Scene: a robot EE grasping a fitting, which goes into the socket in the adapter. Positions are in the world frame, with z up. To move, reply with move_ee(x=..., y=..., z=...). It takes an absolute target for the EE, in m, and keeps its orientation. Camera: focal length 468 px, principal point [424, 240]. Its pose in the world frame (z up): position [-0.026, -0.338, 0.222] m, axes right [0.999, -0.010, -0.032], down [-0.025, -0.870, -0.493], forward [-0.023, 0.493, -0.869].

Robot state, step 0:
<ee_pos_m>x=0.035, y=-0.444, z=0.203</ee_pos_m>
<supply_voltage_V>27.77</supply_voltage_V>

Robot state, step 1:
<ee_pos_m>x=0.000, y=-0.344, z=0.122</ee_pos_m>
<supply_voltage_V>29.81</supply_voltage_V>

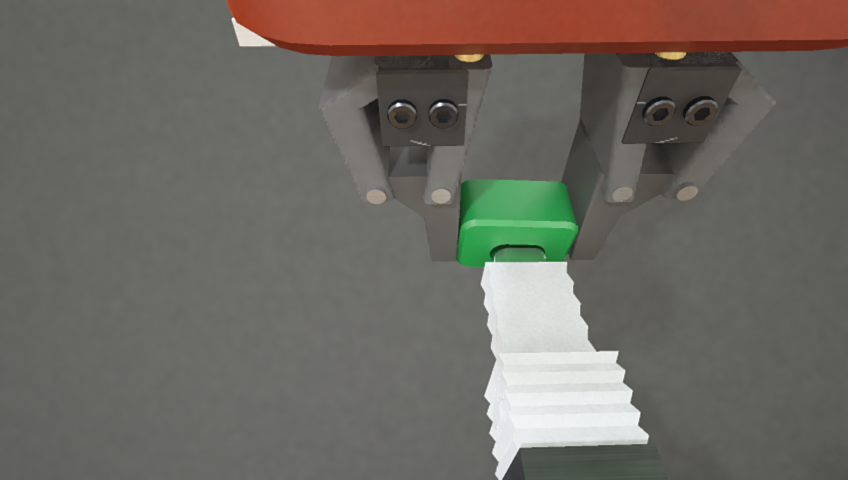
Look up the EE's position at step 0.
x=0.035, y=-0.444, z=0.203

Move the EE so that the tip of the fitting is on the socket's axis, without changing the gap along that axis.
move_ee(x=0.000, y=-0.344, z=0.122)
